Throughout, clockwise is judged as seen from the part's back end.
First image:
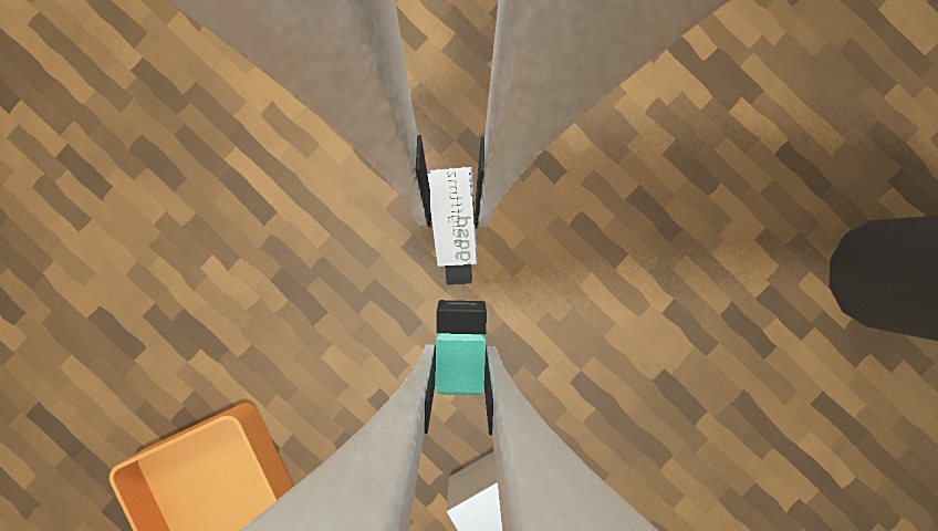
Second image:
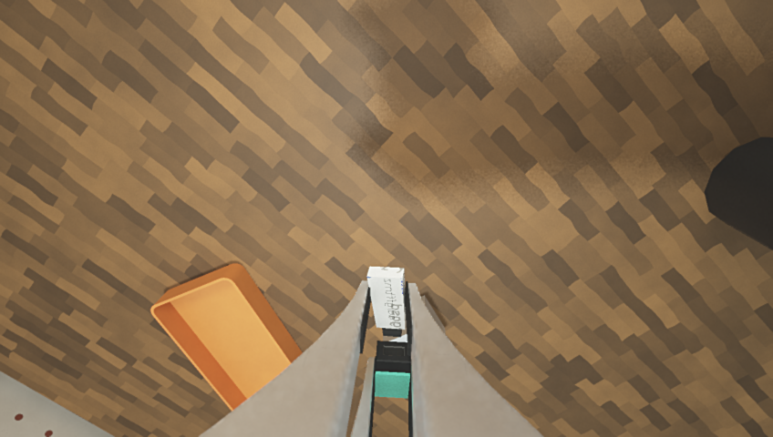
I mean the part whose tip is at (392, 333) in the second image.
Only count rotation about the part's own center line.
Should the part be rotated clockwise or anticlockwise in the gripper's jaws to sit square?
anticlockwise
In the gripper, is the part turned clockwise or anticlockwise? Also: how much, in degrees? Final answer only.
7° clockwise
